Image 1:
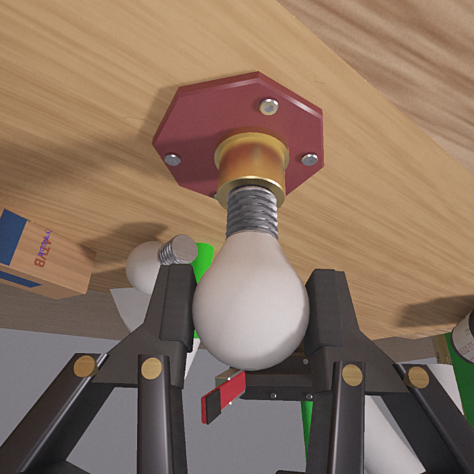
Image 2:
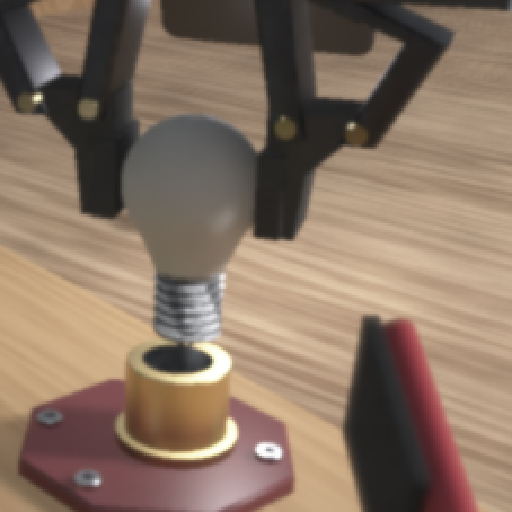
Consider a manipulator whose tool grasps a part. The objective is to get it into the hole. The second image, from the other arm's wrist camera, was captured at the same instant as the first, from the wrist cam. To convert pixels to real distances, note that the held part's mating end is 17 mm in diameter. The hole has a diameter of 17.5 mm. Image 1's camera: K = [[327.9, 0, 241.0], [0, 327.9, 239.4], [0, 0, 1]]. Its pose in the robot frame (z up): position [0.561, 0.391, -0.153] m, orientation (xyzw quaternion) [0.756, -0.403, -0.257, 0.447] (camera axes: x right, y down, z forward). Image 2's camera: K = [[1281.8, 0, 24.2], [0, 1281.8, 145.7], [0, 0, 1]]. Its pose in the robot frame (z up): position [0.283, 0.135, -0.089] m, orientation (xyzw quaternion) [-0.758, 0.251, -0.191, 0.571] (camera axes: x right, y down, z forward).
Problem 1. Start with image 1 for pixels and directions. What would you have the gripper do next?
Shift the part 6.1 mm away from the camera. Then push it straight in.
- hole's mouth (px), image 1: (250, 199)
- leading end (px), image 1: (252, 200)
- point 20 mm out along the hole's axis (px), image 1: (250, 248)
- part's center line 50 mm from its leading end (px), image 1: (249, 355)
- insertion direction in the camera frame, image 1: [0.03, -0.88, 0.47]
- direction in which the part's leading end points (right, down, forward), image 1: [0.03, -0.88, 0.47]
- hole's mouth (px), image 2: (178, 359)
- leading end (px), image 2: (186, 331)
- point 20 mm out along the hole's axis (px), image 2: (181, 280)
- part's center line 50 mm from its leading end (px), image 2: (194, 130)
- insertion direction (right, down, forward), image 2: [0.00, 0.96, 0.27]
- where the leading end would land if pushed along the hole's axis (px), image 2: (185, 349)
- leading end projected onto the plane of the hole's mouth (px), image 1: (252, 188)

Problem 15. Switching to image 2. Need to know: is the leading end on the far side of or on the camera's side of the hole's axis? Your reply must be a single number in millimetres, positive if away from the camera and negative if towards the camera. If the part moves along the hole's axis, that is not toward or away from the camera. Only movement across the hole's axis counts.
+5.9

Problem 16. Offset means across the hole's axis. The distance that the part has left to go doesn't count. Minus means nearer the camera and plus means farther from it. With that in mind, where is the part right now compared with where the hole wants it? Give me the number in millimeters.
+5.9 mm
